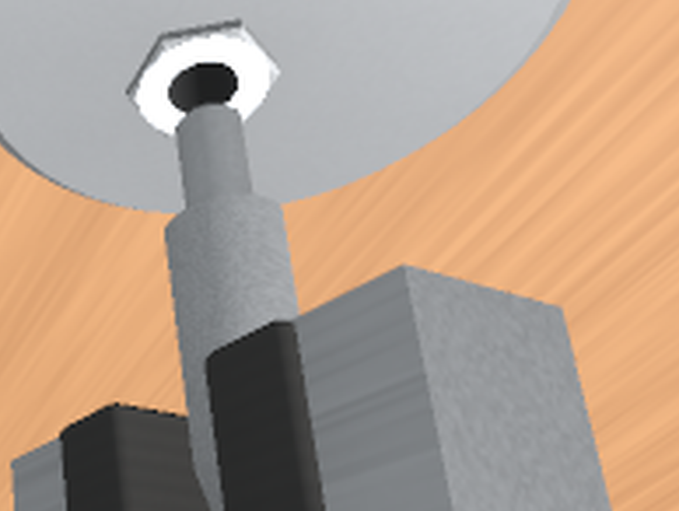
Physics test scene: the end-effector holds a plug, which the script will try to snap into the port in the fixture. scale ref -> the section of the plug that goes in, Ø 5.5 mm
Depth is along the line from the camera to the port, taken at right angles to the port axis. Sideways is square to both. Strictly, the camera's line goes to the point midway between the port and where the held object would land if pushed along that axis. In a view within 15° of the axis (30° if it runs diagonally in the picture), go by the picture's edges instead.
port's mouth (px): (202, 88)
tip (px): (206, 116)
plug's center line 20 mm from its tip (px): (236, 318)
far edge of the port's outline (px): (205, 113)
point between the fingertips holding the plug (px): (240, 396)
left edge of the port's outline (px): (167, 95)
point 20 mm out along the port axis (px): (217, 255)
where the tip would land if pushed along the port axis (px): (204, 89)
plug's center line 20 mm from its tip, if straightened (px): (222, 288)

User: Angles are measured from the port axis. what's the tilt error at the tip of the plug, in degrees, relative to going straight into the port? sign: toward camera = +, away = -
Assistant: +14°
